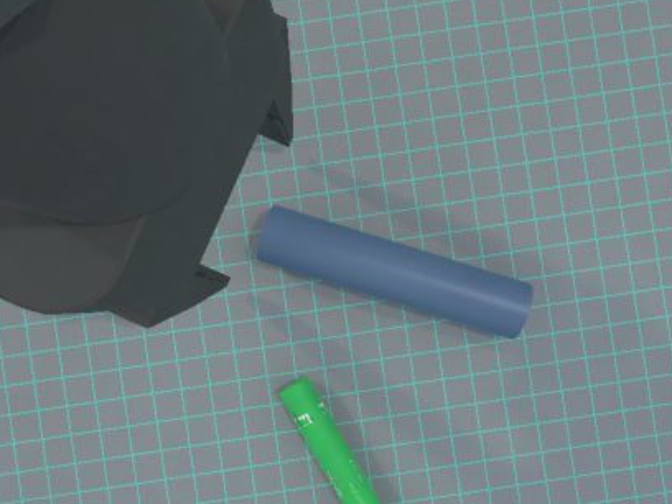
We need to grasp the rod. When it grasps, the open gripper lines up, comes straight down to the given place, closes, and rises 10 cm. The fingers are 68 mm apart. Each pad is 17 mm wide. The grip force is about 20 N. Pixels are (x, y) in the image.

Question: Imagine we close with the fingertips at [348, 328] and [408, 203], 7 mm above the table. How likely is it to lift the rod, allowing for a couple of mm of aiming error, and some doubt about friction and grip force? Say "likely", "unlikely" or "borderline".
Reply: likely
